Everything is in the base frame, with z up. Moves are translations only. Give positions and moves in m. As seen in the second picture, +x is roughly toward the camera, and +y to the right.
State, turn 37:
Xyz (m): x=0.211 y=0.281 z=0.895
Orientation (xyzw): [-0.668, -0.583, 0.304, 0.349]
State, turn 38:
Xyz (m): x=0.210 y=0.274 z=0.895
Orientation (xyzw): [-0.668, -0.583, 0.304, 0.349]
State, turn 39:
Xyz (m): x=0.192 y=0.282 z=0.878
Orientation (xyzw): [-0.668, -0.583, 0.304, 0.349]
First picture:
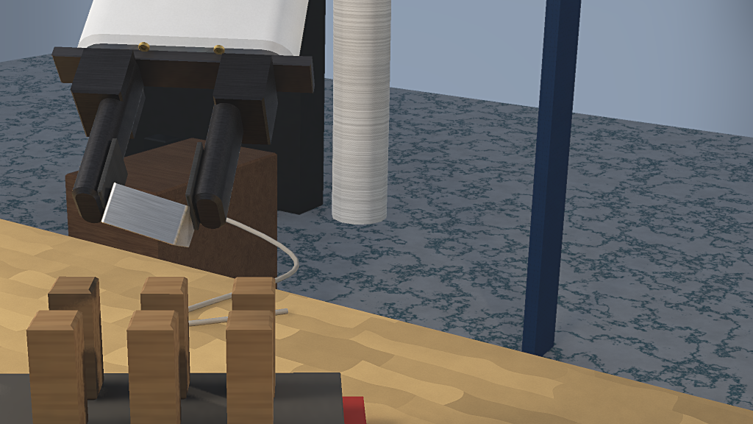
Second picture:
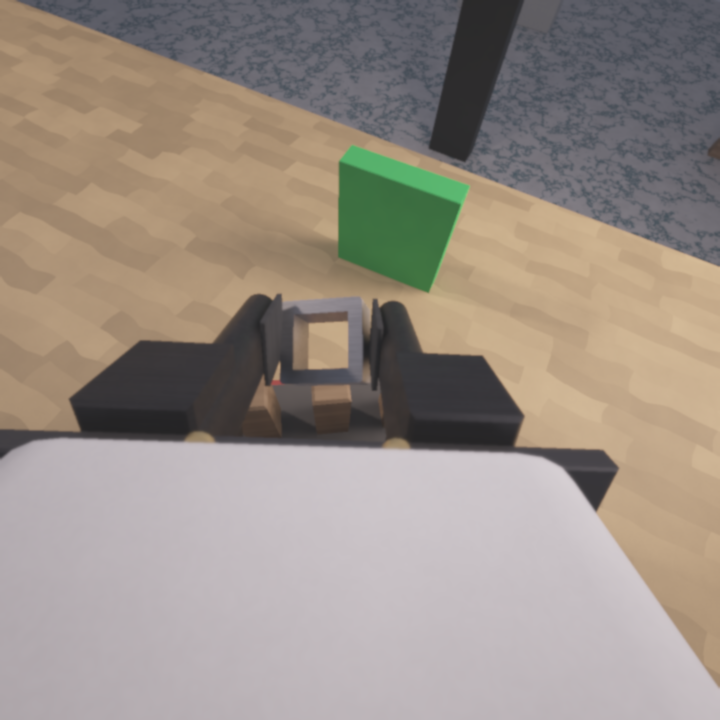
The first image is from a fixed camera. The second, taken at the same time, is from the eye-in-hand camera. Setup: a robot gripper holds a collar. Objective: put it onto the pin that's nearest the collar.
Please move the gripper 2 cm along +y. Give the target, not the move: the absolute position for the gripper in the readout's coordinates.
x=0.192 y=0.302 z=0.878
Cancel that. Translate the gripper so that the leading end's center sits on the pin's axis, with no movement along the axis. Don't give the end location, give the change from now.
x=0.001 y=-0.001 z=0.000
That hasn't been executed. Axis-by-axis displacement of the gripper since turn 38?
x=-0.018 y=0.008 z=-0.017
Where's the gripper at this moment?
x=0.192 y=0.282 z=0.878
